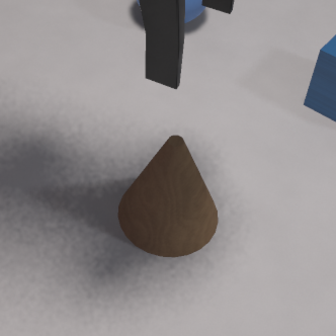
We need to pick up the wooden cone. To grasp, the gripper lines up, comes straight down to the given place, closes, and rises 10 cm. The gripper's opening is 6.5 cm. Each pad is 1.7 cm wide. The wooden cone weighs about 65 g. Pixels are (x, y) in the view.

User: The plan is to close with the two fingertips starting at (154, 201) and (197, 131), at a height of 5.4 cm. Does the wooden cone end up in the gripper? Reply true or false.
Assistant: true
